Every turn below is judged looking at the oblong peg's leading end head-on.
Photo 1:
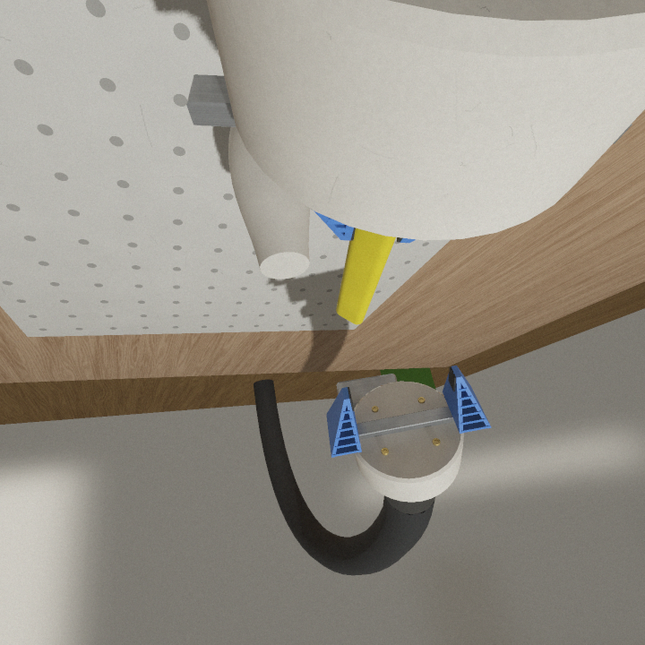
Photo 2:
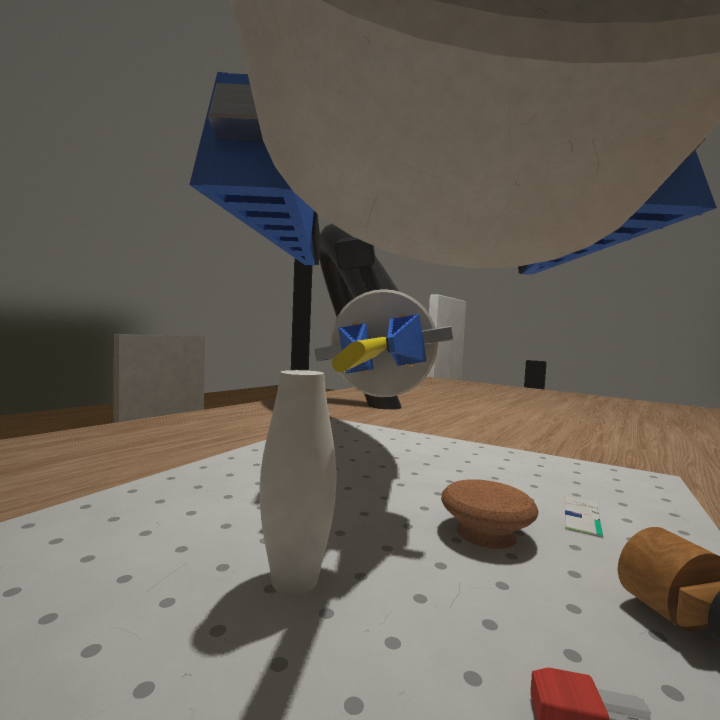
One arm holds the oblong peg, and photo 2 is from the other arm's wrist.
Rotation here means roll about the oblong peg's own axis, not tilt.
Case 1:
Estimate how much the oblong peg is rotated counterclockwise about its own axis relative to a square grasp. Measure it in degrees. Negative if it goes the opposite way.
30
